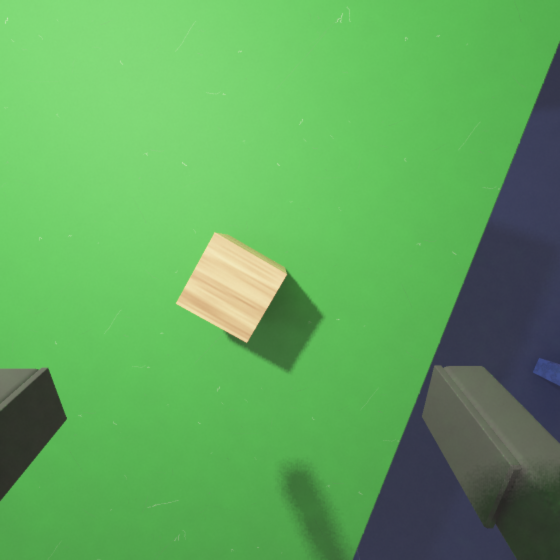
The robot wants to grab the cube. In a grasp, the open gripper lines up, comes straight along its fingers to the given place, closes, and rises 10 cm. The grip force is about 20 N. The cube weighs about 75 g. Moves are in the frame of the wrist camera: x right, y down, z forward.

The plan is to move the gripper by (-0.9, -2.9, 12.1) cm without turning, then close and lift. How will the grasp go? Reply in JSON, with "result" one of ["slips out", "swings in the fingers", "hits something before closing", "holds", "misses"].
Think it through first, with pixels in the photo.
Open fingertips: (175, 286) and (329, 286)
Their height above the table: 2.2 cm
Way in: clear.
The fingers overlap it by 3.2 cm from their tips.
Width at the pads: 6.2 cm
Once gripped, the pads press on it about 10° from head-on.
Weight: about 75 g
Center of mass: (236, 283)
The pads can hold that.
Answer: {"result": "holds"}

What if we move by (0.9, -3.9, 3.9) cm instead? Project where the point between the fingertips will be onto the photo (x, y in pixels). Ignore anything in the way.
(276, 267)

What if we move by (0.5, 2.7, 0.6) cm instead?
(261, 470)

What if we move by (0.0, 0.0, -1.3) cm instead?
(237, 412)

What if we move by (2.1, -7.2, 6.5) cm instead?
(299, 204)
